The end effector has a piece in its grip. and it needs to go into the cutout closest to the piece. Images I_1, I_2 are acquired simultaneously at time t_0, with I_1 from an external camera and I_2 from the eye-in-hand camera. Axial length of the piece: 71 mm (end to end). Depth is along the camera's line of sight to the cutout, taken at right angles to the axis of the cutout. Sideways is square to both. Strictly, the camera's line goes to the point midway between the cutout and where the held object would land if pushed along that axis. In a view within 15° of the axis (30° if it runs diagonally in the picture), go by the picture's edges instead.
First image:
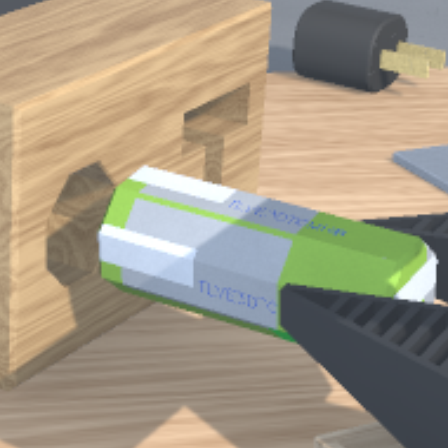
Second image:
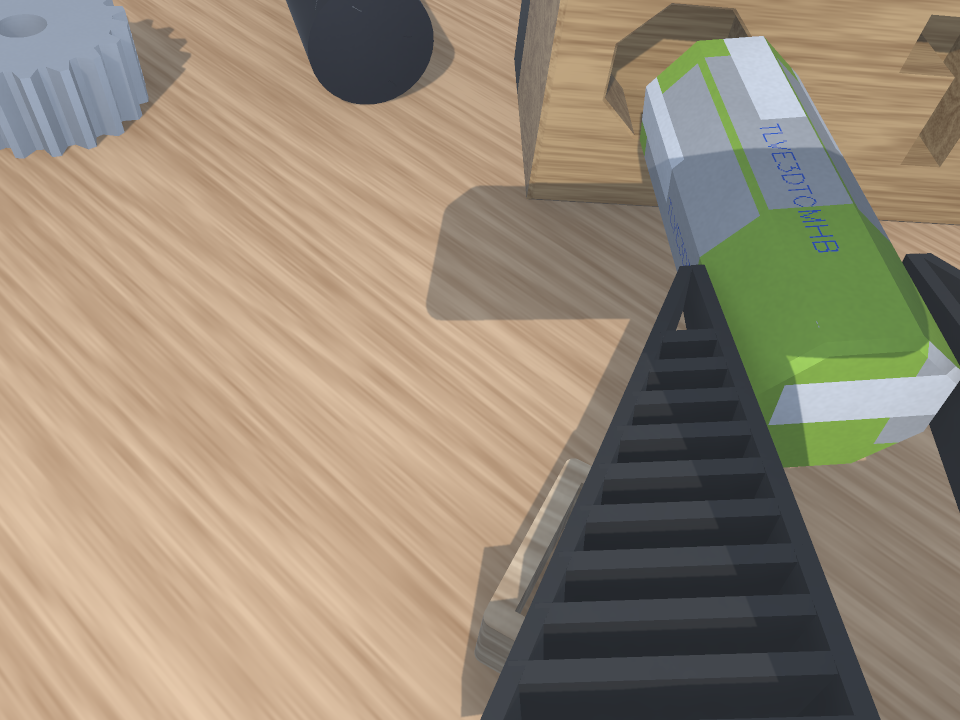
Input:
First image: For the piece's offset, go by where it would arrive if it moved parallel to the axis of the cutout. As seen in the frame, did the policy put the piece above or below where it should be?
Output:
Above
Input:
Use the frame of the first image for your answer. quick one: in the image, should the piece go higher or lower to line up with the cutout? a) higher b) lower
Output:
b
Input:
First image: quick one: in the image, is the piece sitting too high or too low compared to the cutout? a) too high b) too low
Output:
a
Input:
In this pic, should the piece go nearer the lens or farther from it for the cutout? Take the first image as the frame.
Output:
Nearer
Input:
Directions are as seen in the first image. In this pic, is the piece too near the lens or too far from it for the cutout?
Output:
Too far
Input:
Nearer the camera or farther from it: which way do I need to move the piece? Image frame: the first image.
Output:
Nearer the camera.
